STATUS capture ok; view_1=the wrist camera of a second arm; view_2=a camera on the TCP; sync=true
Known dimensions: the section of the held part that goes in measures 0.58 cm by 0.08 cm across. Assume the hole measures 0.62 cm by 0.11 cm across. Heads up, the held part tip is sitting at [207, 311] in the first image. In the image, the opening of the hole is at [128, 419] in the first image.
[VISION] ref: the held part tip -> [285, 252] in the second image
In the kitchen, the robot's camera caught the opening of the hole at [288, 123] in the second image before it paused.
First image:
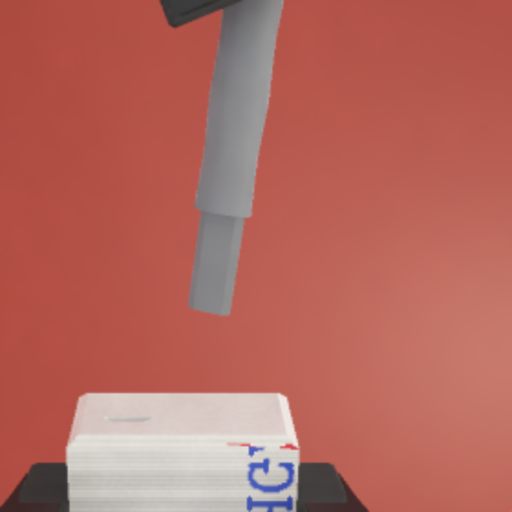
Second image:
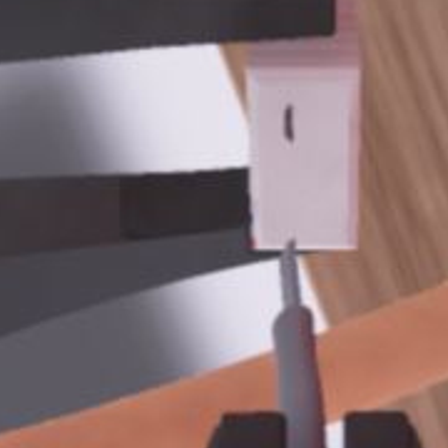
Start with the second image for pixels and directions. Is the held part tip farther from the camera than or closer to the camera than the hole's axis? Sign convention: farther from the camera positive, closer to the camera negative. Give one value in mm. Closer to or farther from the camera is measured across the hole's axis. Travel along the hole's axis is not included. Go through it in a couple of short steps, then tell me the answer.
The second image: tip at [285, 252], hole at [288, 123]
The first image: tip at [207, 311], hole at [128, 419]
Let g be the gap along the axis, d the offset away from the second image's camera, and s the offset to the right in the second image
s ≈ 0.0 mm
In the second image it looks 17.3 mm out along the axis: 0.5 g + 0.86 d = 17.3
In the first image it looks 13.7 mm out along the axis: 0.89 g - 0.05 d + 0.45 s = 13.7
Solving: g = 16.0 mm, d = 10.8 mm
Answer: 10.8

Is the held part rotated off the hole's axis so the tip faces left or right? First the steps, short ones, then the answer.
Tip at [285, 252]
30 mm back along its center line: [303, 429]
If it were straight, that would be at [281, 406]
The difference has a component of 22.6 px right
At about 8.66 px/mm, that's 22.6 / 8.66 = 2.6 mm
Its back end leans asin(2.6 / 30) = 5° that way, so its tip points left
Answer: Left

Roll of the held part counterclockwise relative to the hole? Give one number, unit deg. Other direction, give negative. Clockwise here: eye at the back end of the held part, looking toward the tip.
-20

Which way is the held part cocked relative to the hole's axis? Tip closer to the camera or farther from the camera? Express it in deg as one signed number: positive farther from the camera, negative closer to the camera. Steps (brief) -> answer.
If it were straight, the held part would be seen about 36° from end-on
It's seen about 44° from end-on
Its back end leans 44 - 36 = 8° farther from the camera, so its tip points closer to the camera
Answer: -8
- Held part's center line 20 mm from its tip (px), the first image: [230, 158]
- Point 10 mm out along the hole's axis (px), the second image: [287, 161]
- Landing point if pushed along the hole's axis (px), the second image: [287, 187]
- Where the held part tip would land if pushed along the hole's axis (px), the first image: [206, 420]

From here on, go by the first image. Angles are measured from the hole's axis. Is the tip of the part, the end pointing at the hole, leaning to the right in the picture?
No

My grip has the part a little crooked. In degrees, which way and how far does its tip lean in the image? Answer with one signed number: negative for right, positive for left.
8°
